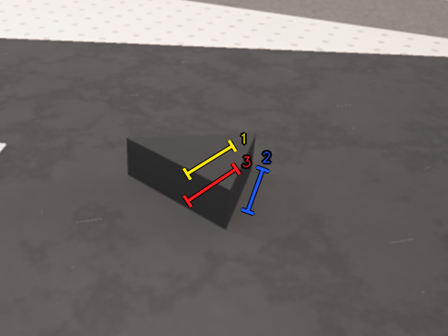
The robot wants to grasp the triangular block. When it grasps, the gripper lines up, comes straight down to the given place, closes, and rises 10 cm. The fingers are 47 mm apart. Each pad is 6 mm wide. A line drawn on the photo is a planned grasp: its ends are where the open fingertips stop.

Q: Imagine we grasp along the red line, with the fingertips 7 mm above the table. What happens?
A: A finger hits the triangular block on the way in.
